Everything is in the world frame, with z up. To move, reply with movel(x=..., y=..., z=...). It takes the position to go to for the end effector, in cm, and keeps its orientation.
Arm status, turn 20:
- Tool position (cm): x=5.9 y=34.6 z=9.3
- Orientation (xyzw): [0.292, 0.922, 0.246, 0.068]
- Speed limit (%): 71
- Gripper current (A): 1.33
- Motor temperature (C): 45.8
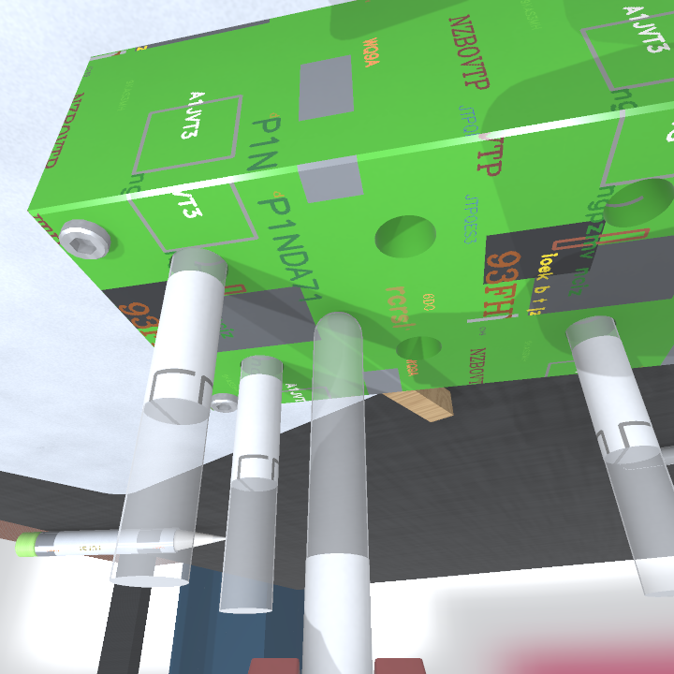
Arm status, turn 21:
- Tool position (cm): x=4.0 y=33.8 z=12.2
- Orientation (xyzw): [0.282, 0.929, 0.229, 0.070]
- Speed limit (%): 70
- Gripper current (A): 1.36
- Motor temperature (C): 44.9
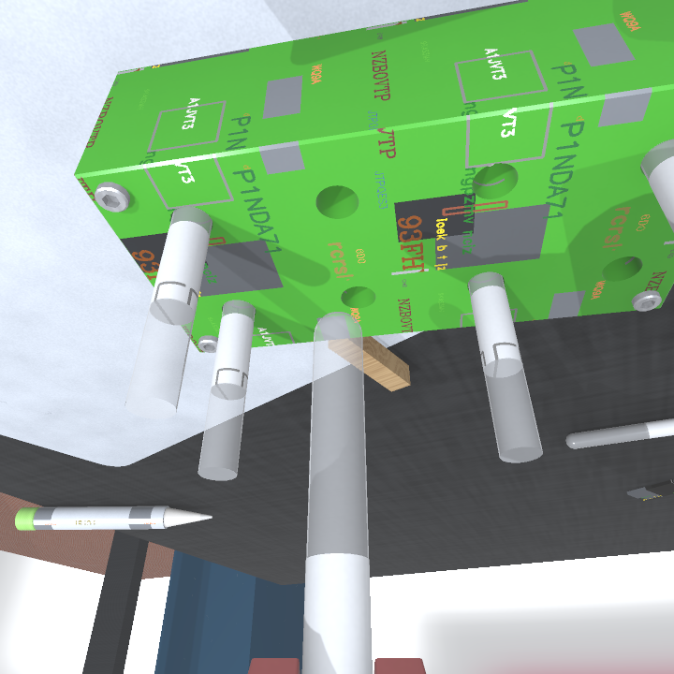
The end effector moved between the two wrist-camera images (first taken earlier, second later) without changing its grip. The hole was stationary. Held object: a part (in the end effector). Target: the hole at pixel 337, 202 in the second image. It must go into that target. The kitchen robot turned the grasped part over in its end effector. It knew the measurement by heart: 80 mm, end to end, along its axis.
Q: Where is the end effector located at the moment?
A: x=4.0 y=33.8 z=12.2
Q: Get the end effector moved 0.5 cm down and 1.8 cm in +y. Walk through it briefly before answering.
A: Now at x=4.0 y=33.8 z=12.2
Move by x=0.0 y=1.8 z=-0.5
x: 4.0 + 0.0 = 4.0
y: 33.8 + 1.8 = 35.6
z: 12.2 - 0.5 = 11.7
Final answer: movel(x=4.0, y=35.6, z=11.7)
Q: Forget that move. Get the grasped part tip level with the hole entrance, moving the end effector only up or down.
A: movel(x=4.0, y=33.8, z=9.3)
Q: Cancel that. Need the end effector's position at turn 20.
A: x=5.9 y=34.6 z=9.3
